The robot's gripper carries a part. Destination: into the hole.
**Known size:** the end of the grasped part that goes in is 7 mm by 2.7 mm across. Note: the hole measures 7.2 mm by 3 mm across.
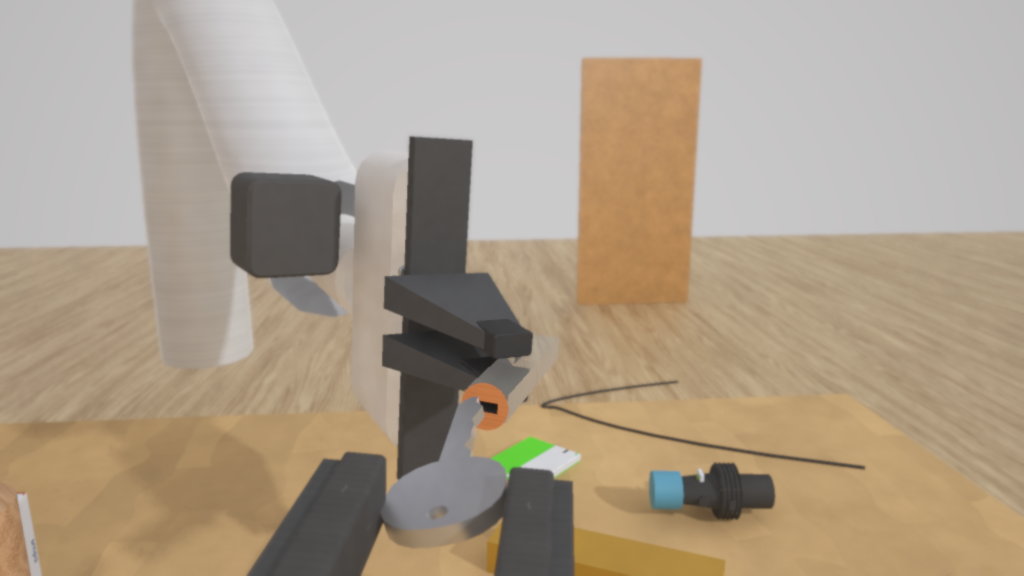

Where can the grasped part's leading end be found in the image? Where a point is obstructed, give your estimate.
(475, 401)

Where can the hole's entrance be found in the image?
(484, 406)

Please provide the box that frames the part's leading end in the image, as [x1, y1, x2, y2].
[469, 396, 480, 407]

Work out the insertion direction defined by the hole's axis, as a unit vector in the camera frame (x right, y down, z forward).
[0.29, -0.19, 0.94]

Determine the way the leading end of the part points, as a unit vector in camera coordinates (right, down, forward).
[0.07, -0.27, 0.96]

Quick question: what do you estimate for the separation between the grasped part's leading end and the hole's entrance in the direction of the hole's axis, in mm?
9.7

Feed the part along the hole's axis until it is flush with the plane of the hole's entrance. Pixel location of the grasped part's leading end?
(487, 389)

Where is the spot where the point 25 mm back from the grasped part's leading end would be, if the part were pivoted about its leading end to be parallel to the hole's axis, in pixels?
(435, 441)

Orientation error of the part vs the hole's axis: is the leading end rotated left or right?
left

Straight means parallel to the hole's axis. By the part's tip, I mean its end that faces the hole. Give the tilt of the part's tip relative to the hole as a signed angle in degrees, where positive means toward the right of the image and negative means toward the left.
-12°

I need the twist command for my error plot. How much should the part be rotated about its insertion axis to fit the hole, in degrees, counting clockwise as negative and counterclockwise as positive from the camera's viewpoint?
-15°

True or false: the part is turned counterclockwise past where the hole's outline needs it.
True

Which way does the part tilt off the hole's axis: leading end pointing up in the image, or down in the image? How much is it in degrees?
5° up

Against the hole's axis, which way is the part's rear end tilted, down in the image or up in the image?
down

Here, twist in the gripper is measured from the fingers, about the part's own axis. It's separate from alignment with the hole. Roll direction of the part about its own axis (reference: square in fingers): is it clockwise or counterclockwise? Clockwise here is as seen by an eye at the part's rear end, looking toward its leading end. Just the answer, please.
counterclockwise

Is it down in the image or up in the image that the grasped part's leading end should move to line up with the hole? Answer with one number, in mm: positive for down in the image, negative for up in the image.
4.9
